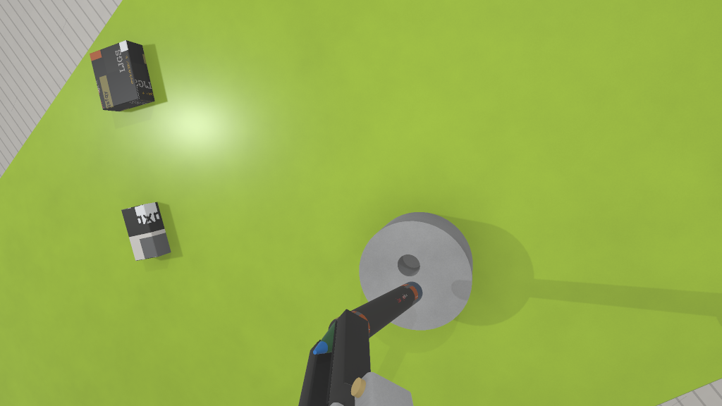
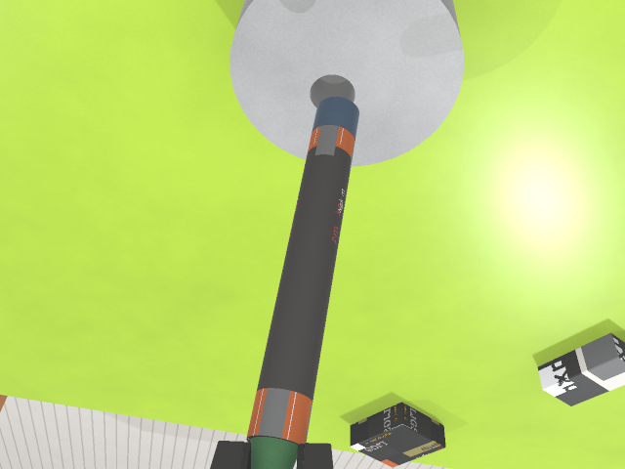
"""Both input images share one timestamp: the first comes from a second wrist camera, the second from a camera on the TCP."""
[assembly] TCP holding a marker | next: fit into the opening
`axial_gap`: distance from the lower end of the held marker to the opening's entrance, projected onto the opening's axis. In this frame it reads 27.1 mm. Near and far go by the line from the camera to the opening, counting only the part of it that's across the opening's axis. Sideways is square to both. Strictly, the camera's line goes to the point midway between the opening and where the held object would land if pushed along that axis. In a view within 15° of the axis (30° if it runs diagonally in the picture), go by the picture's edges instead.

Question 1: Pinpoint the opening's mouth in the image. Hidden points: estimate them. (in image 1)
(408, 265)

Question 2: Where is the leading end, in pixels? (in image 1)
(412, 291)

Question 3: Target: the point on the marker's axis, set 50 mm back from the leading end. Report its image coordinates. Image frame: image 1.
(389, 306)

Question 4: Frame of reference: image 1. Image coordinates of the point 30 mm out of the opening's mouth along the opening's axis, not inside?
(400, 278)

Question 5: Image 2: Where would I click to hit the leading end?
(338, 110)

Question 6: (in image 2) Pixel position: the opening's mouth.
(332, 94)

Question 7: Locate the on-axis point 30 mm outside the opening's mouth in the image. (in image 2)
(328, 143)

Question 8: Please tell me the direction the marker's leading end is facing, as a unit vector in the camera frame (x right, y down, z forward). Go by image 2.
[0.16, -0.83, 0.53]

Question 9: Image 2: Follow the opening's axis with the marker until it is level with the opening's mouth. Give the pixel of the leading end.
(340, 66)

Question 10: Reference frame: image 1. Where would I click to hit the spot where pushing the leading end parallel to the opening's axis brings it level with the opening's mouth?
(418, 278)

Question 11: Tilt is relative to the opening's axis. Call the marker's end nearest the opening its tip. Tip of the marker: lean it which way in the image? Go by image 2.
Left

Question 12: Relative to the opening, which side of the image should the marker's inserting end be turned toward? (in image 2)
Left

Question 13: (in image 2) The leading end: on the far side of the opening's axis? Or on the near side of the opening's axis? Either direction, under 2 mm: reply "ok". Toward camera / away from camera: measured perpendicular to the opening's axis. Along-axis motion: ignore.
Near side

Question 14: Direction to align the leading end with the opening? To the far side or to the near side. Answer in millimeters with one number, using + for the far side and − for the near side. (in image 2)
11.9

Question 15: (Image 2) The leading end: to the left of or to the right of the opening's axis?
Right

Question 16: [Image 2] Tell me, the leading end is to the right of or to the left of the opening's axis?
Right

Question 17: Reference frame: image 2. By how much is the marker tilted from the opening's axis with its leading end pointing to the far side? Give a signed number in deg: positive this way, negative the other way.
-12

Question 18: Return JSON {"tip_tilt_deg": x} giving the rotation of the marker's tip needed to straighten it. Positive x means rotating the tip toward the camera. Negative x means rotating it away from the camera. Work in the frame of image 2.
{"tip_tilt_deg": -12}

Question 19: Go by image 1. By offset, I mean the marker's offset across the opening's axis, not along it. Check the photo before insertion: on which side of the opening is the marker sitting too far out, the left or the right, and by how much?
The right, 10.8 mm

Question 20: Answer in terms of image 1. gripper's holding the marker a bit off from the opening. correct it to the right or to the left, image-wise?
to the left
